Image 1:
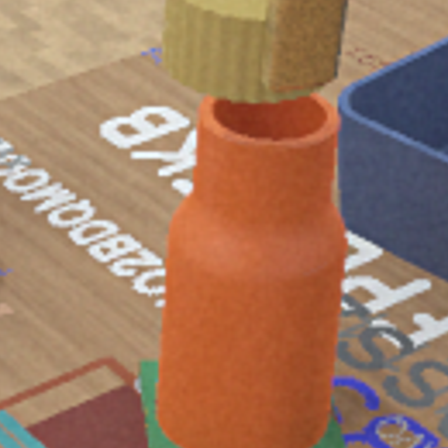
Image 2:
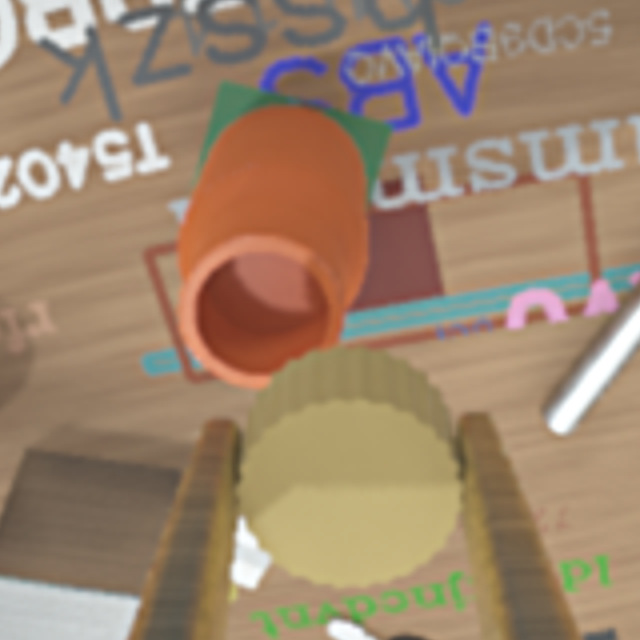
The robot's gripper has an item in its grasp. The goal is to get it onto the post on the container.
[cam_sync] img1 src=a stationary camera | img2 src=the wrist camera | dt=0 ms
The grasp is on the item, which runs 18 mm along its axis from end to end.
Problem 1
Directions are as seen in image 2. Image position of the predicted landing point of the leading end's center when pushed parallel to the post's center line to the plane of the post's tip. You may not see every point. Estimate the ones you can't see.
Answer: (348, 379)
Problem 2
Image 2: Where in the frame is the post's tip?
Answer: (261, 315)
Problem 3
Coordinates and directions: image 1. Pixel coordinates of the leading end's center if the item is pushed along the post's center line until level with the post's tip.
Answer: (241, 155)
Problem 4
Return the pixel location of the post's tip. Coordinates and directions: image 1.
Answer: (269, 112)
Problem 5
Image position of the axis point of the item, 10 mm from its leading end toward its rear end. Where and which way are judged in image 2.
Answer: (349, 470)
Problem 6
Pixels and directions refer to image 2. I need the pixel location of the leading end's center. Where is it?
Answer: (349, 439)
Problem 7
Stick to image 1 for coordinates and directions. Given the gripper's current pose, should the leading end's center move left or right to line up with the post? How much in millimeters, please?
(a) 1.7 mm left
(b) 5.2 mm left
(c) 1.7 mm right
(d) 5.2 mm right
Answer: d
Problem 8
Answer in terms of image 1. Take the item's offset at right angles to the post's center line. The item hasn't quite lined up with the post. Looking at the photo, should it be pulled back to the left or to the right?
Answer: It should be pulled back to the right.
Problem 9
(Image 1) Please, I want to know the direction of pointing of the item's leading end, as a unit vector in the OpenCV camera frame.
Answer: [-0.11, 0.92, 0.38]
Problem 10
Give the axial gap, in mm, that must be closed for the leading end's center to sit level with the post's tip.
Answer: 21.5 mm
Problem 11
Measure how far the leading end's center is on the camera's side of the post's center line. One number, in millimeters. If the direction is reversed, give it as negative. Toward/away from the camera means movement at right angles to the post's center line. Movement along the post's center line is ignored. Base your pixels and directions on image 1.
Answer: 20.0
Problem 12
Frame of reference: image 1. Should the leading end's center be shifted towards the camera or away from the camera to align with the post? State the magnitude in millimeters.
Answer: 20.0 mm away
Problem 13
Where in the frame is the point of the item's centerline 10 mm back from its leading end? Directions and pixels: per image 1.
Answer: (252, 17)
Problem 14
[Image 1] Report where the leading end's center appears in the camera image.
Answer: (248, 62)
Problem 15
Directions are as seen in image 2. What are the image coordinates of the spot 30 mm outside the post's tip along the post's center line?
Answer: (248, 395)
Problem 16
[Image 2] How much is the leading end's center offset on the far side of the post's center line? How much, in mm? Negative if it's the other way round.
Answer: 11.9
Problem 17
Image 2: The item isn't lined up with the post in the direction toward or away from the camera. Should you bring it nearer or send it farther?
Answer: Nearer
